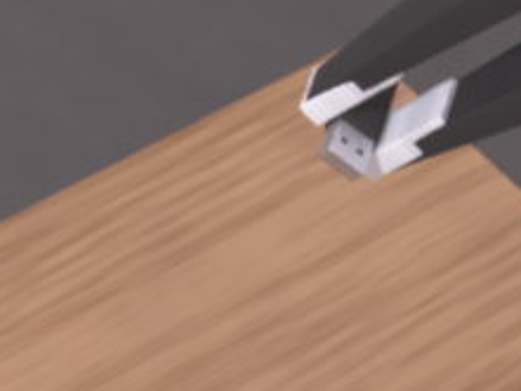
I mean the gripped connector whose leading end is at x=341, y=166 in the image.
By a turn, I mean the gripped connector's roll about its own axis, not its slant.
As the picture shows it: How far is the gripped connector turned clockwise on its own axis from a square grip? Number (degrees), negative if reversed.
-9

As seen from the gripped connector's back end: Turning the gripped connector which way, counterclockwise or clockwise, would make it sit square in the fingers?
counterclockwise
